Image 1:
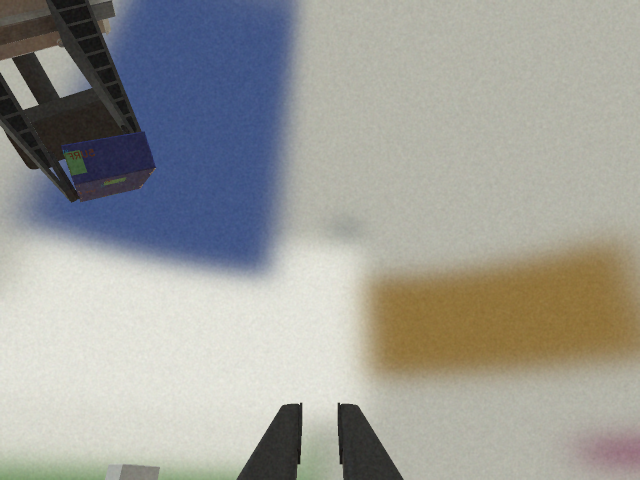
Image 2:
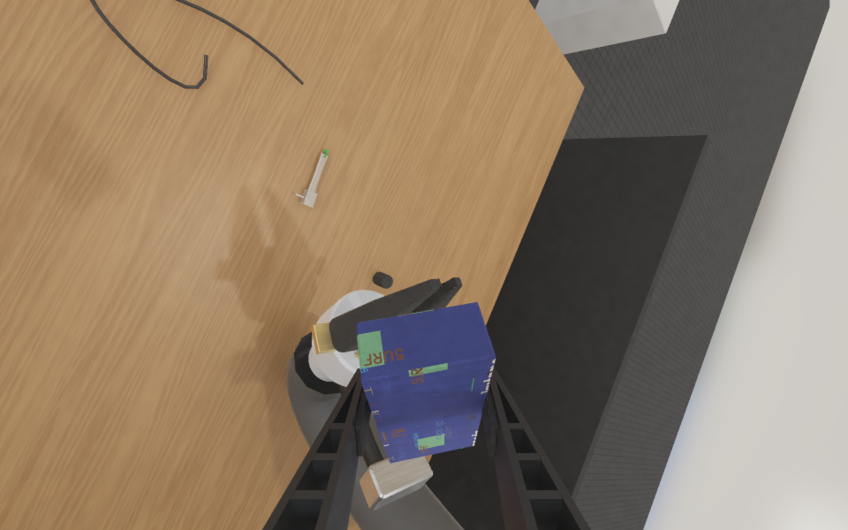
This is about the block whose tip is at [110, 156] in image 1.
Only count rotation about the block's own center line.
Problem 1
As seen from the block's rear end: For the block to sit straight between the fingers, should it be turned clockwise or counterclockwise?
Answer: clockwise

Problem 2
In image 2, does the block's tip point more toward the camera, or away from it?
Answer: away

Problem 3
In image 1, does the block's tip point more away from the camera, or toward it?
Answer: toward

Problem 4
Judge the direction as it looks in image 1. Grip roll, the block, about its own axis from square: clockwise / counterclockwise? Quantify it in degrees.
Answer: clockwise, 10.8°

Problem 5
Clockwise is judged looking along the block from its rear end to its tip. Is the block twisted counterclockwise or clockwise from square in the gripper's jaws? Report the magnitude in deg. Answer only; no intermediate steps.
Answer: counterclockwise, 10.8°
